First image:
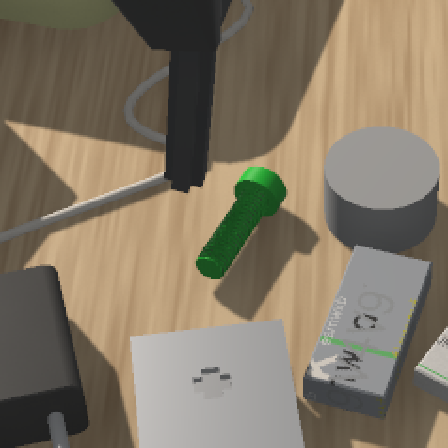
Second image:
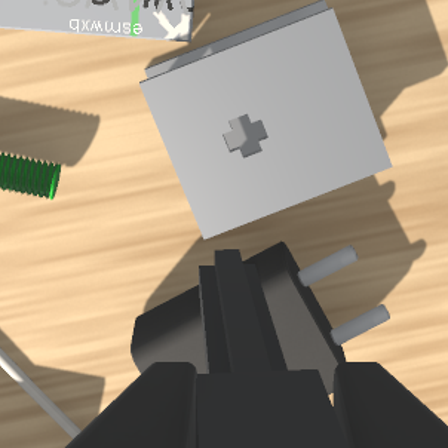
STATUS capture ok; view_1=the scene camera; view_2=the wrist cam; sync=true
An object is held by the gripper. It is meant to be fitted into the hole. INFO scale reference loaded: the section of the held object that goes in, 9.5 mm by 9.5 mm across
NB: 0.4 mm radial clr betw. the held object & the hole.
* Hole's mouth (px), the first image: x=212, y=383
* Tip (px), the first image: x=185, y=178
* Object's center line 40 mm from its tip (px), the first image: x=192, y=65
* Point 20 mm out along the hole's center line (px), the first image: x=207, y=339
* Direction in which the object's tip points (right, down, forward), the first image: [-0.07, 0.61, 0.79]
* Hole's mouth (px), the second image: x=245, y=136
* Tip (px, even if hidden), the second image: x=226, y=276
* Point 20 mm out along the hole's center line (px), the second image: x=248, y=159
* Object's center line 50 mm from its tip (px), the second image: x=250, y=399
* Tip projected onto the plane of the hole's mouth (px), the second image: x=222, y=151
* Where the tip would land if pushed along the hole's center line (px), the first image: x=203, y=364

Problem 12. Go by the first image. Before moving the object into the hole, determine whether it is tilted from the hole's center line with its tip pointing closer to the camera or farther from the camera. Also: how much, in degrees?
Farther, 5 degrees

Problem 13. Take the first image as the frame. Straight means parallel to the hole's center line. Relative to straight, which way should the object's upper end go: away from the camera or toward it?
Its upper end should go away from the camera.

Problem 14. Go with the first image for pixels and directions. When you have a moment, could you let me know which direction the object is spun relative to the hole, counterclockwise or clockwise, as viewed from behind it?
Clockwise

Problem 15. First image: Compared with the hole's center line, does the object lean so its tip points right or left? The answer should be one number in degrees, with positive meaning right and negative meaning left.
-6

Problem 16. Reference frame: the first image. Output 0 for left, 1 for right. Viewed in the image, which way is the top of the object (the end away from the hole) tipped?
1

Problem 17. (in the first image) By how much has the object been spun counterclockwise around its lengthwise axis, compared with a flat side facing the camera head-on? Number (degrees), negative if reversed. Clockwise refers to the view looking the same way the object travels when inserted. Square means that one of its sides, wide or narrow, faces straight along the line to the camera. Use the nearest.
-13

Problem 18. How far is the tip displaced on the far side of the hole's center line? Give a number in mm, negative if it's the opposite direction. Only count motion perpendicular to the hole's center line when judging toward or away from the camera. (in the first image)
7
